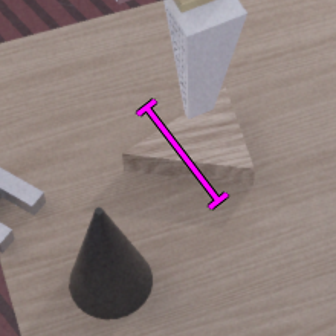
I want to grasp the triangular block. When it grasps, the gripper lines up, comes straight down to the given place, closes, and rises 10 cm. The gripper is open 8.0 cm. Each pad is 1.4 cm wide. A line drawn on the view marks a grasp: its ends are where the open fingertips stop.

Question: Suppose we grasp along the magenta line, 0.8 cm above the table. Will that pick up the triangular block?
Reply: Yes
